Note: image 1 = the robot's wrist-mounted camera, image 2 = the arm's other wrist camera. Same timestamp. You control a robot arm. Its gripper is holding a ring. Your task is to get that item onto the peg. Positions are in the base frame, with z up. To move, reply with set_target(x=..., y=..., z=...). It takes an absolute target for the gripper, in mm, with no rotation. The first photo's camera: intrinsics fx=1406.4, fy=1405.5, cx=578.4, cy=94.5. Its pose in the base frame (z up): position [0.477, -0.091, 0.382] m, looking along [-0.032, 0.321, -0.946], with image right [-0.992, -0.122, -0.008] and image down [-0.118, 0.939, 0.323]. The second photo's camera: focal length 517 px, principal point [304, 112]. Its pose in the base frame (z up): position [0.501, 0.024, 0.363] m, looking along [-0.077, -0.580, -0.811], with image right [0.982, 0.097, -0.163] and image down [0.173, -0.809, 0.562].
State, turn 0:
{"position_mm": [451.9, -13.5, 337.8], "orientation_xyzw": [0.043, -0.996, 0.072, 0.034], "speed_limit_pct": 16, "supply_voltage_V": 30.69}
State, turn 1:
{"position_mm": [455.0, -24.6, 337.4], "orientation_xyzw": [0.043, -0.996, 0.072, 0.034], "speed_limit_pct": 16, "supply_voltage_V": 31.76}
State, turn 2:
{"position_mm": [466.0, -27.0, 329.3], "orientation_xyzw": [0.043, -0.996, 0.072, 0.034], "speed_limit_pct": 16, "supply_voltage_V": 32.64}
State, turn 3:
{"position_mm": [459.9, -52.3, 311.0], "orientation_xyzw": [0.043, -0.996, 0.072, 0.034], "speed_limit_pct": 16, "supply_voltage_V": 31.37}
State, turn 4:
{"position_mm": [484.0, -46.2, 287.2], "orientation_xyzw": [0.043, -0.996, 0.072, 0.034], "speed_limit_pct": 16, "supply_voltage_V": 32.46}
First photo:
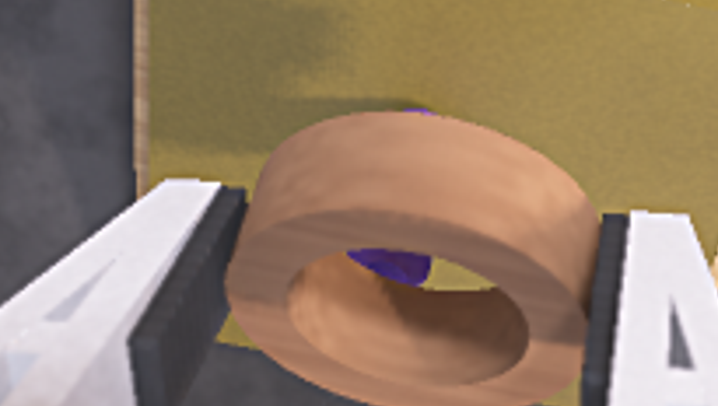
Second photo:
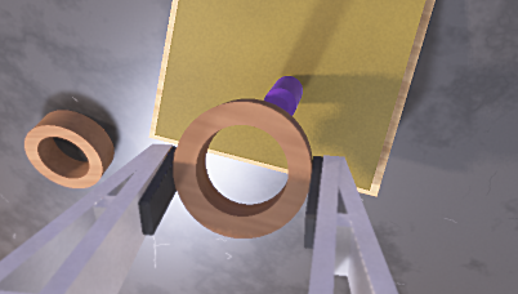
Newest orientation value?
[0.043, -0.996, 0.072, 0.034]

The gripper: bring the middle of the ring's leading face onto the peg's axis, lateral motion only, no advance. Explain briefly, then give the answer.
Now at [484.0, -46.2, 287.2]
Move by [4.0, 10.6, -4.3]
x: 484.0 + 4.0 = 488.0
y: -46.2 + 10.6 = -35.6
z: 287.2 - 4.3 = 282.9
Final answer: set_target(x=488.0, y=-35.6, z=282.9)

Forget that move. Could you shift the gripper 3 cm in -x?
set_target(x=454.0, y=-46.2, z=287.2)

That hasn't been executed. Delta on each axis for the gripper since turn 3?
[24.1, 6.1, -23.8]
